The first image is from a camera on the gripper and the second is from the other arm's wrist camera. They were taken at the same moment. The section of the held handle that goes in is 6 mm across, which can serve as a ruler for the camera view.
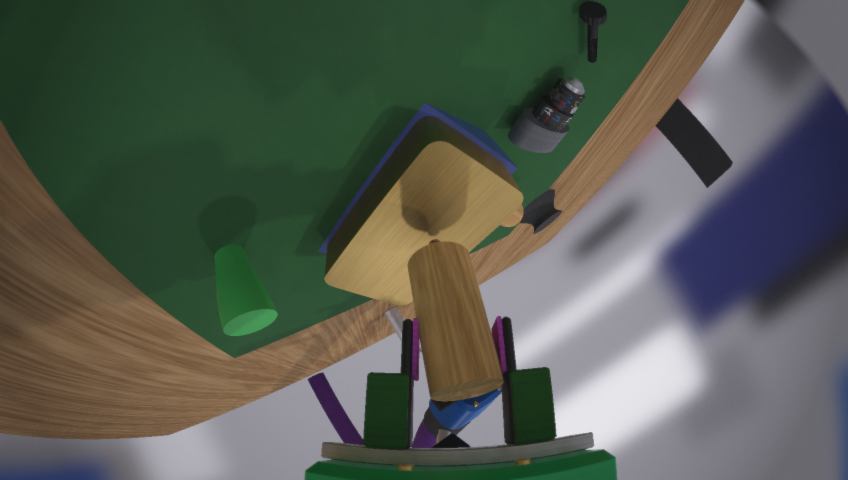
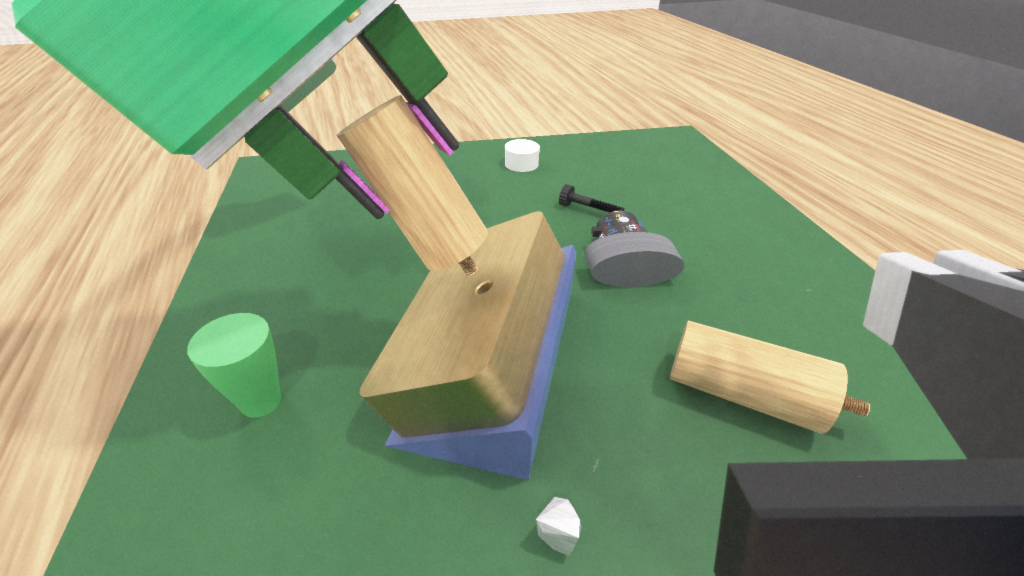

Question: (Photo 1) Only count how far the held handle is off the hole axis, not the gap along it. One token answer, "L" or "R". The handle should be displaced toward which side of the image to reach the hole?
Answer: L
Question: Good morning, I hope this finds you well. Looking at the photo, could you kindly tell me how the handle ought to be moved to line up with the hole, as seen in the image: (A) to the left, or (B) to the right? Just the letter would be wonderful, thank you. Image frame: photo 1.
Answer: A
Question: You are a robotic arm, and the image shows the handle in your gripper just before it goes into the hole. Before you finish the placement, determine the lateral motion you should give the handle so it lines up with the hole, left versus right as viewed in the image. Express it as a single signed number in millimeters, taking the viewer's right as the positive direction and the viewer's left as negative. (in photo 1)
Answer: -1.8 mm
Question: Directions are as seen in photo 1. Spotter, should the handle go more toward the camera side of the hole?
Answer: No
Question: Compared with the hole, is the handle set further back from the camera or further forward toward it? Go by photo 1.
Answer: Further forward
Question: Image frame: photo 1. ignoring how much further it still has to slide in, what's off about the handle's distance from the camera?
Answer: it's too close
